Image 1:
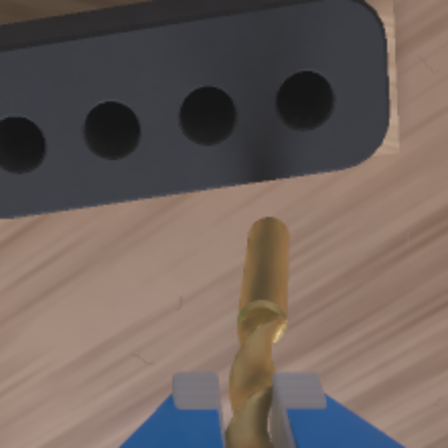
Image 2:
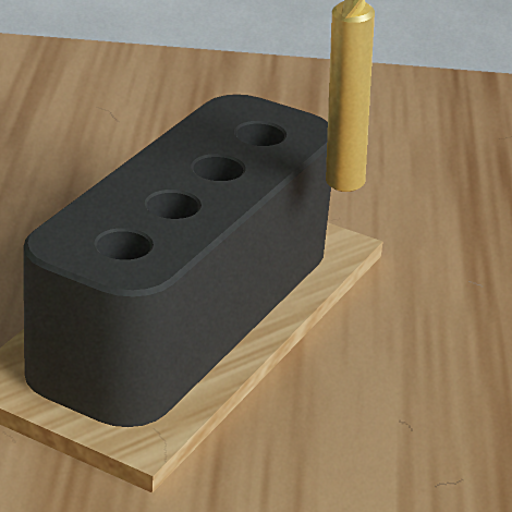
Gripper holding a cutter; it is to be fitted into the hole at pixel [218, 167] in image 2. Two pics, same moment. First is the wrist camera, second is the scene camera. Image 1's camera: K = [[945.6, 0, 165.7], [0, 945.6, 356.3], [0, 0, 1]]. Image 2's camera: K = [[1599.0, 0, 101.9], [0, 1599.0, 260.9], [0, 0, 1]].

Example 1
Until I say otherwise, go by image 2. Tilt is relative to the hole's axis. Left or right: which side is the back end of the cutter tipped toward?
Left

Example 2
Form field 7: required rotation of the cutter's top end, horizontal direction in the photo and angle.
Right, 4°

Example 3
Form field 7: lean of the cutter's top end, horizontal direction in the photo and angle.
Left, 4°

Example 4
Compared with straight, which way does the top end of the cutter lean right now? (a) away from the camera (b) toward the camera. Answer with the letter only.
b

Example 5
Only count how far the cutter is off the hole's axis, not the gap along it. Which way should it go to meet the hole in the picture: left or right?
Left

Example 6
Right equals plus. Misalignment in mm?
25.7 mm

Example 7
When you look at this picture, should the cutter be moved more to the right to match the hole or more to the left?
left

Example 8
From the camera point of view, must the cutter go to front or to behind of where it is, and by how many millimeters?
To behind, 2.8 mm

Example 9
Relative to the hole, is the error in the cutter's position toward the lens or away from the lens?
Toward the lens
